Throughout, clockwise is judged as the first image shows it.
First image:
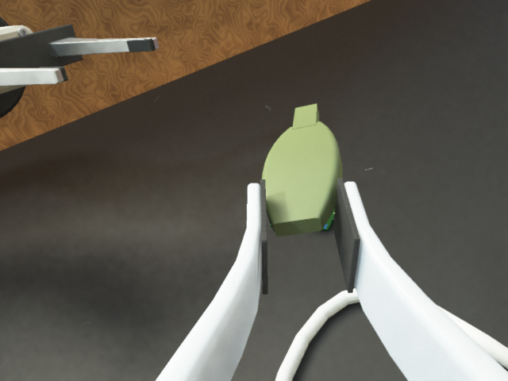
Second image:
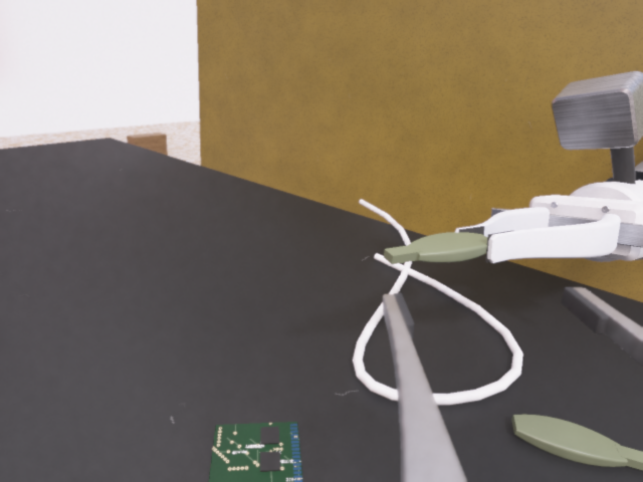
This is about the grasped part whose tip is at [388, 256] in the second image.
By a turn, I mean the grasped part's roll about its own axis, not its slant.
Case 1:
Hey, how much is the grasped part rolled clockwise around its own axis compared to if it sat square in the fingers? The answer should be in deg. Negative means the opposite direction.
-14
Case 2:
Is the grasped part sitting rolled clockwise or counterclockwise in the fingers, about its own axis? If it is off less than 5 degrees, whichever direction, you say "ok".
Counterclockwise
